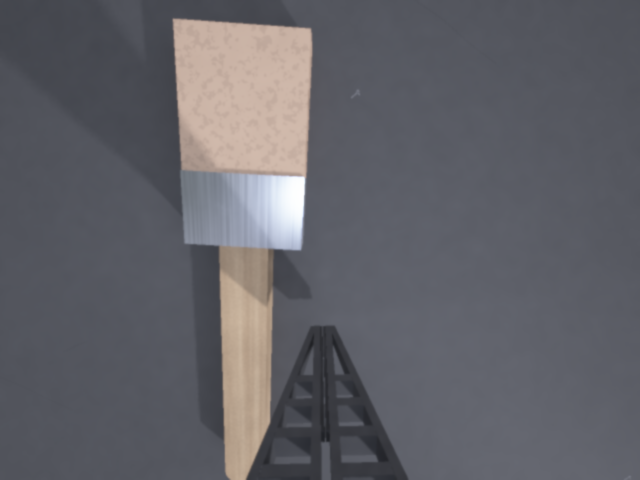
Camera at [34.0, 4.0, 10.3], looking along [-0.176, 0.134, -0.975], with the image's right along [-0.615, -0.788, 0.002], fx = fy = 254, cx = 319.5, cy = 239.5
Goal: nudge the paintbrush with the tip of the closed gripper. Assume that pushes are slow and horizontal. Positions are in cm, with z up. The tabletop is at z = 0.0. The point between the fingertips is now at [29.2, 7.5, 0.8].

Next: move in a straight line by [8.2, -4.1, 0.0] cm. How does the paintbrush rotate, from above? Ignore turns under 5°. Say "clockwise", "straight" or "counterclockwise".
counterclockwise

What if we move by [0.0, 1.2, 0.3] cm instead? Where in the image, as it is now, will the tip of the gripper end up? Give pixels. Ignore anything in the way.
[299, 349]

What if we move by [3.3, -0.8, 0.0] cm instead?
[286, 258]
